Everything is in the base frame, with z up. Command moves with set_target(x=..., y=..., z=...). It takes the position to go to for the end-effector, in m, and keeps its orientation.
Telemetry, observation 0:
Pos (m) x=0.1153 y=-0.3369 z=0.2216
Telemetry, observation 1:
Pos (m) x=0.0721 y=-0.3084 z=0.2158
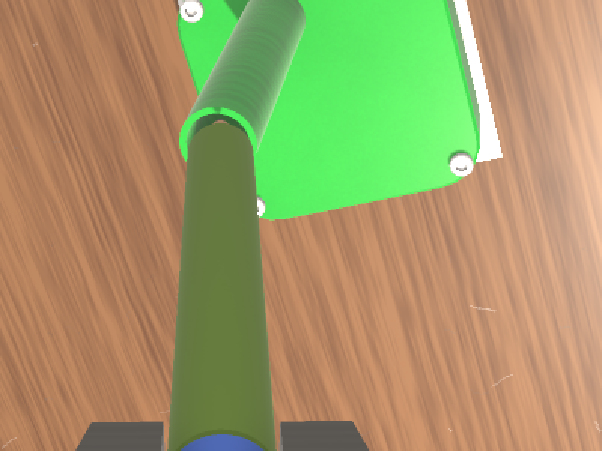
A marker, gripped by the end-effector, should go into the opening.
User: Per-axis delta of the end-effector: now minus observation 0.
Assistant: x=-0.0432 y=0.0285 z=-0.0058
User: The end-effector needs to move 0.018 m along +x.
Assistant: set_target(x=0.0901, y=-0.3084, z=0.2158)
